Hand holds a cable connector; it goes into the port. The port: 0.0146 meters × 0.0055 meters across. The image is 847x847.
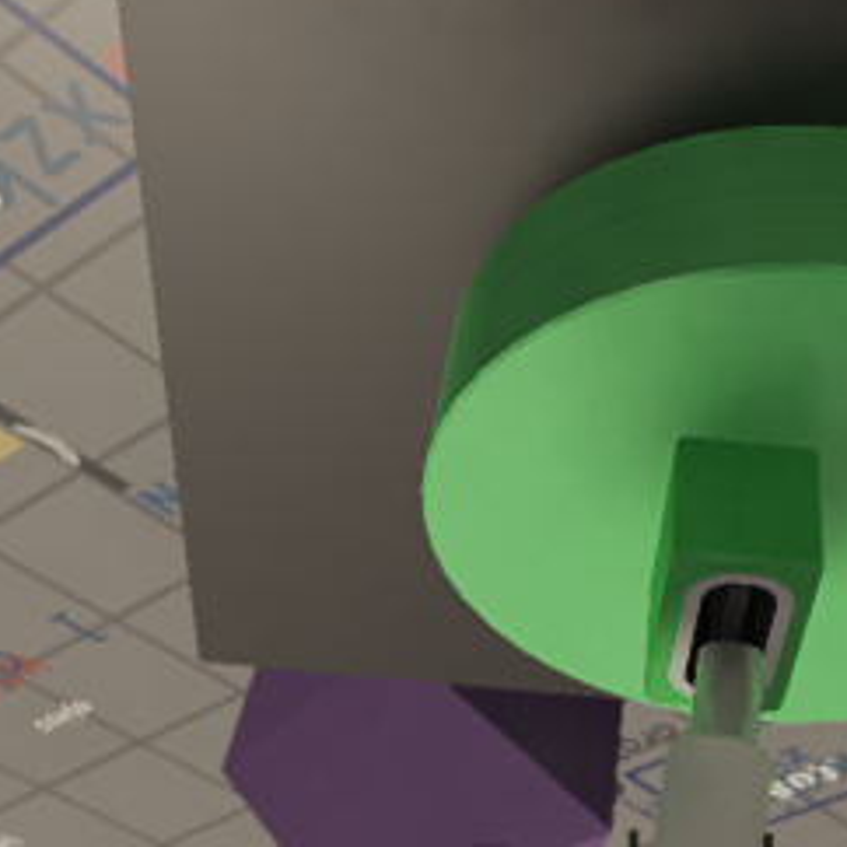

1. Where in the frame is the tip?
[730, 689]
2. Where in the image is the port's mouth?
[729, 640]
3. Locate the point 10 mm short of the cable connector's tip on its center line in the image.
[714, 825]
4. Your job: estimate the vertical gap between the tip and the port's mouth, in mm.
0.4 mm
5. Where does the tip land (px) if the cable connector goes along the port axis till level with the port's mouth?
[730, 683]
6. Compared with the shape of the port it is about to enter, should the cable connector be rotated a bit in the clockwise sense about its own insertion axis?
Yes
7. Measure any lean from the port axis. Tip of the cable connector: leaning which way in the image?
Right
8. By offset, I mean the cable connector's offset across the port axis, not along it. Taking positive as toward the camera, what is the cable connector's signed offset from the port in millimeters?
-5.9 mm
